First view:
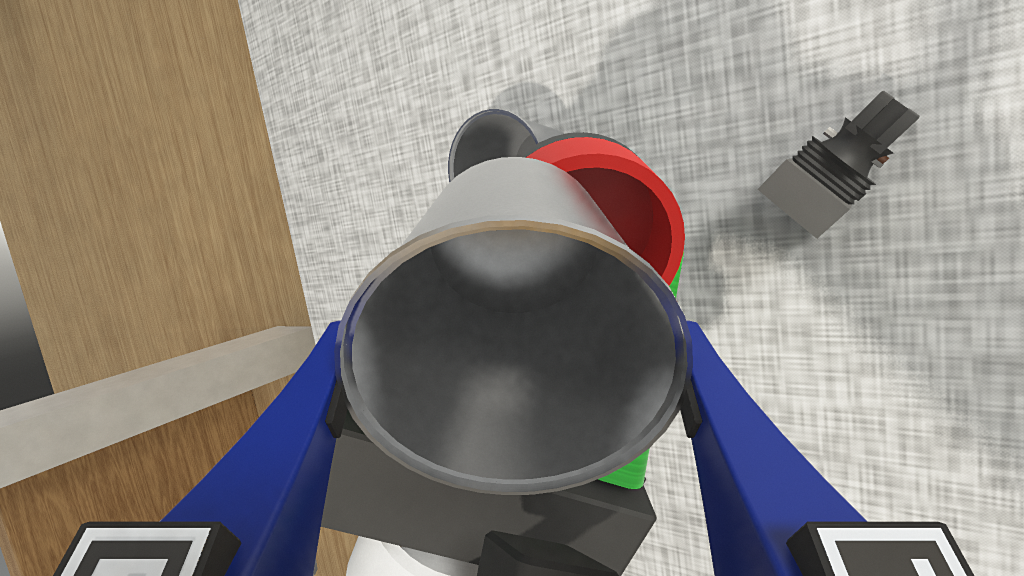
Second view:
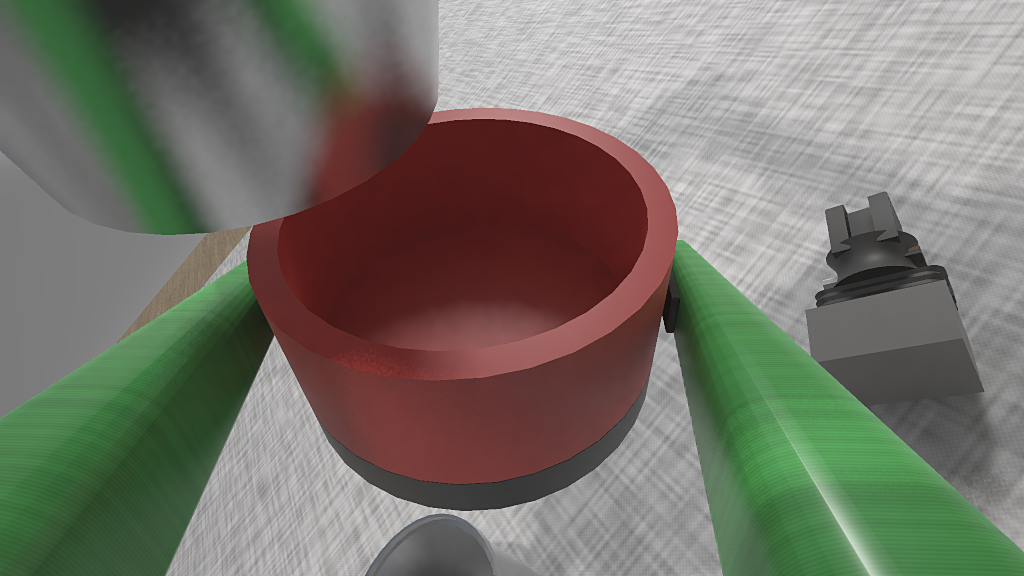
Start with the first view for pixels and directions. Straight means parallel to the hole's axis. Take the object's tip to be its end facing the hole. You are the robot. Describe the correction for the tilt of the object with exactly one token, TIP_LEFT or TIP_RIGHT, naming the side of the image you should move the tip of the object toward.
TIP_LEFT

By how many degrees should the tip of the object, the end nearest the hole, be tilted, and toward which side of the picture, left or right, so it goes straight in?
3° to the left

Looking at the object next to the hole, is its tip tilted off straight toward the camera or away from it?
Its tip is tilted off toward the camera.

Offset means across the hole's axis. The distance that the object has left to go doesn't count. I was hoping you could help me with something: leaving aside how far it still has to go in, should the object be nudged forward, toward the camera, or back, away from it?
back

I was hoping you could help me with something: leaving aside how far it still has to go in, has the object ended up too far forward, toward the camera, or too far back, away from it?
forward

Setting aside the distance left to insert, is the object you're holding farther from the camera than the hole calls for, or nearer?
Nearer

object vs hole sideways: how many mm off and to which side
20.2 mm, left
